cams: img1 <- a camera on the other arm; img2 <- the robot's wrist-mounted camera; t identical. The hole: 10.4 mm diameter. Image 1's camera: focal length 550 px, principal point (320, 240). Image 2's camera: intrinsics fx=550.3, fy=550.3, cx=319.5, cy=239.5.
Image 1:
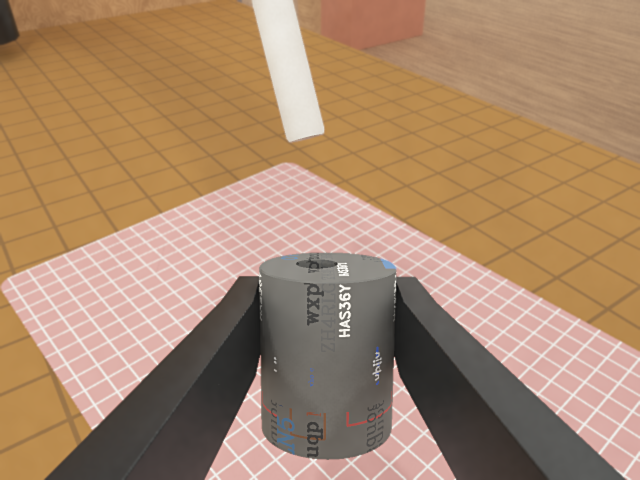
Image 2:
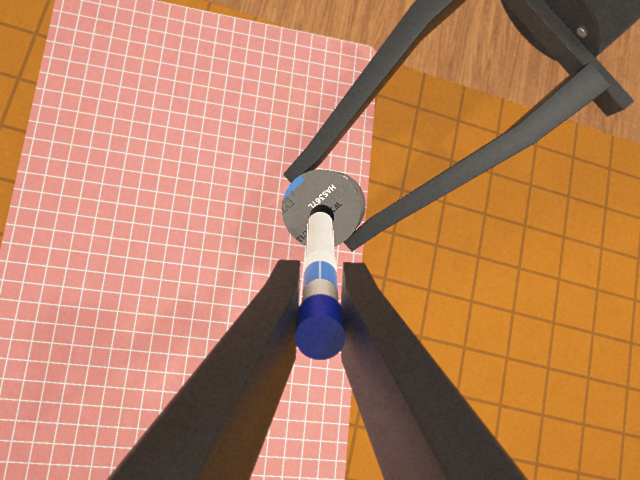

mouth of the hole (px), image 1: (316, 263)
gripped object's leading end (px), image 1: (306, 138)
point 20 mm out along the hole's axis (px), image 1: (317, 182)
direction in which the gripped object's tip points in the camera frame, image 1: [0.24, 0.96, 0.12]
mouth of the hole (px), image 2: (321, 217)
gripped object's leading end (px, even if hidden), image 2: (320, 223)
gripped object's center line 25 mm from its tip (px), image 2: (320, 245)
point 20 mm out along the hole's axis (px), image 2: (315, 220)
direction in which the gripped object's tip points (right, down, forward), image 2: [0.00, -0.32, 0.95]
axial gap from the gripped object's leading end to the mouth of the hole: 30.6 mm
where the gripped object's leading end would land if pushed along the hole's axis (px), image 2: (329, 217)
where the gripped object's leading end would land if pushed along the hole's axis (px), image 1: (306, 265)
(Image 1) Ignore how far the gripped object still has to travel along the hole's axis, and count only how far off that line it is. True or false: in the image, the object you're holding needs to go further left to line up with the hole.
False
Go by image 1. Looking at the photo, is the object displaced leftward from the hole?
Yes
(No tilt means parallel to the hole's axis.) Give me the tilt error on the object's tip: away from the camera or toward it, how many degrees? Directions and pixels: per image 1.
Toward the camera, 3°
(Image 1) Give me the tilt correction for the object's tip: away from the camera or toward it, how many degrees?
Away from the camera, 3°
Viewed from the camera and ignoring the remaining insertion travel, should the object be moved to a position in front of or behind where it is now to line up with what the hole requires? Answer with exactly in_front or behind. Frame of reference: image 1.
behind
